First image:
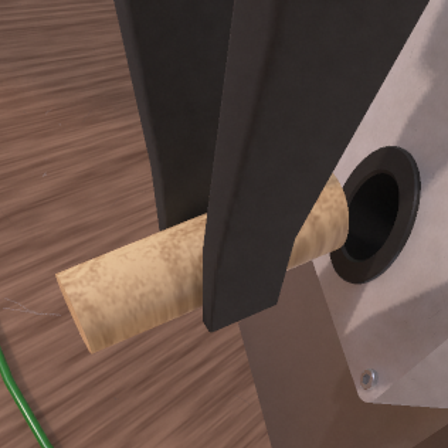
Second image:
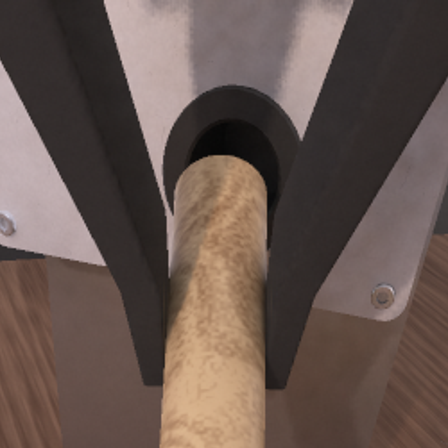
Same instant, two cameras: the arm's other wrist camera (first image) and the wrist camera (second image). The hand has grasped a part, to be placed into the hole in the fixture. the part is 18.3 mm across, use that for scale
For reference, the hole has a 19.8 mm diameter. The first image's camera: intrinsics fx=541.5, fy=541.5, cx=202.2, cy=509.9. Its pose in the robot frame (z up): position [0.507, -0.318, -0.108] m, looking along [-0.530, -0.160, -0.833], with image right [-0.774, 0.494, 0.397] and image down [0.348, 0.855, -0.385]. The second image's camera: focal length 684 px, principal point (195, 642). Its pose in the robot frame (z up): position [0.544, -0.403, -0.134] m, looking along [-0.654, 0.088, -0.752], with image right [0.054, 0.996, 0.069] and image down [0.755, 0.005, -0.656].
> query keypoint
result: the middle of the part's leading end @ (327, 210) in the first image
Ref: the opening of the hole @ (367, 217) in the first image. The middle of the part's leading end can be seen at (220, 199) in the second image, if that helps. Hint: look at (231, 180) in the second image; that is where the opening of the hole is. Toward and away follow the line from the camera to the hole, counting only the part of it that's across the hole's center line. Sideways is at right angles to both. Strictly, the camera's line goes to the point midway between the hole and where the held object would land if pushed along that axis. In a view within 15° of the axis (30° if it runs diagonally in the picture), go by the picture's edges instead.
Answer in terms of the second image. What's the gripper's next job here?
Tilt the part's tail end 13° left and 26° up in the image, pivoting on its tip. Move the part 1 mm left. Then guide it straight in.
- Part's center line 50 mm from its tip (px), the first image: (139, 288)
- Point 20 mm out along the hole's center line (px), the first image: (303, 199)
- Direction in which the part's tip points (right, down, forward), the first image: [0.90, -0.43, 0.12]
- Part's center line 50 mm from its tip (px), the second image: (213, 417)
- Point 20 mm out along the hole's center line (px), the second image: (204, 208)
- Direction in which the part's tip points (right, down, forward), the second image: [0.04, -0.96, 0.28]
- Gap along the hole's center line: 13 mm
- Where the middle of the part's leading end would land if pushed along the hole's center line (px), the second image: (237, 181)
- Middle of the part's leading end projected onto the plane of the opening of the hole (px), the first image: (368, 221)
